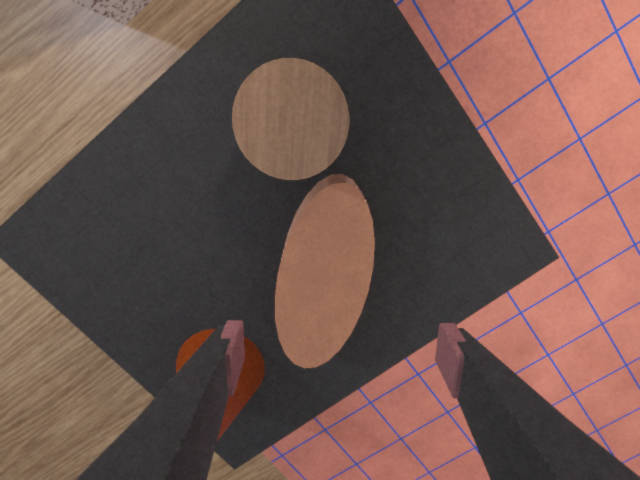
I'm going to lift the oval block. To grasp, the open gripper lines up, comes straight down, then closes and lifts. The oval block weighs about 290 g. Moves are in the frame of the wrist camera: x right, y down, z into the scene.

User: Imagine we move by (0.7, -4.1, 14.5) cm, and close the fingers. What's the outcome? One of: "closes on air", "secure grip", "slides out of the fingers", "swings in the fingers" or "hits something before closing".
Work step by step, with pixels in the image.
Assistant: Open fingertips: (291, 232) and (388, 234)
Their height above the table: 3.4 cm
Way in: a finger hits the oval block at (285, 245).
Answer: hits something before closing

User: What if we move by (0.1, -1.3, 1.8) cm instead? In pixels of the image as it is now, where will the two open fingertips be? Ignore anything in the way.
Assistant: (254, 295) and (425, 297)

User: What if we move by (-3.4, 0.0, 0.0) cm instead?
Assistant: (150, 339) and (343, 342)
